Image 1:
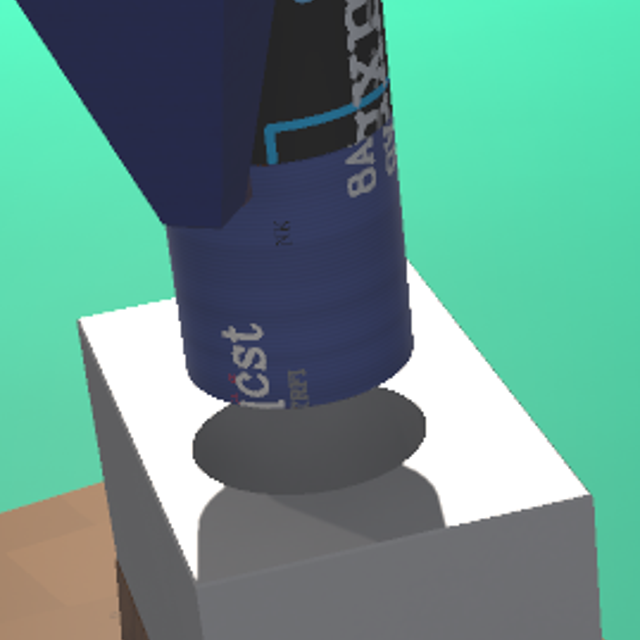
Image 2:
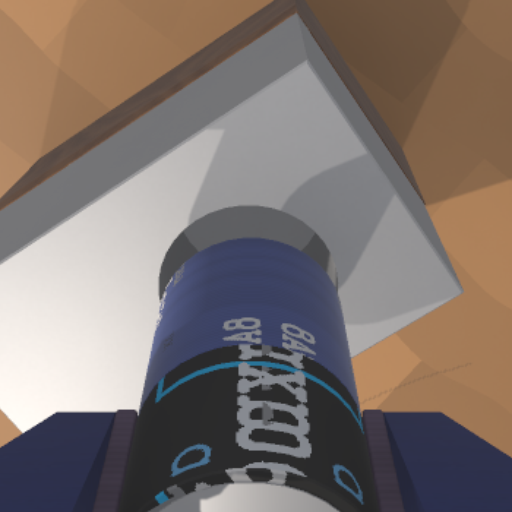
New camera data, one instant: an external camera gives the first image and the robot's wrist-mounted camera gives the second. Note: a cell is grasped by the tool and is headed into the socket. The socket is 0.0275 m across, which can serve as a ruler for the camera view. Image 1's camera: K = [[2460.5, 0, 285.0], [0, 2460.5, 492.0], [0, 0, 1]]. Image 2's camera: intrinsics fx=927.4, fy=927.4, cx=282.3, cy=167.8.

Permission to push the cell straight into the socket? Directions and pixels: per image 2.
Yes. It's lined up and straight, so push it straight in.
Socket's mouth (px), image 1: (309, 435)
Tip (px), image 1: (300, 357)
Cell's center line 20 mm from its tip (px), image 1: (280, 193)
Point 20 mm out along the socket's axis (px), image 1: (289, 278)
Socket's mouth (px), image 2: (248, 288)
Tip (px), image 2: (250, 320)
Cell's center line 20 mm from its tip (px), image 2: (250, 400)
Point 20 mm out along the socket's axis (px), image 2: (247, 358)
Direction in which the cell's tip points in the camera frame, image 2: [-0.03, -0.34, 0.94]
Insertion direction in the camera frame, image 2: [-0.03, -0.34, 0.94]
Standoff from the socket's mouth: 10 mm
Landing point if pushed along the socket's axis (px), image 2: (251, 286)
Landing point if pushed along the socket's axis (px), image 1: (310, 437)

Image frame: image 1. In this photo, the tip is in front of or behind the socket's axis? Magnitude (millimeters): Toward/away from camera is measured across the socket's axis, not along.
0 mm

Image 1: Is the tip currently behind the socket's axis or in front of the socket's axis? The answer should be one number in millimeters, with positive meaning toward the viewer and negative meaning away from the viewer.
0
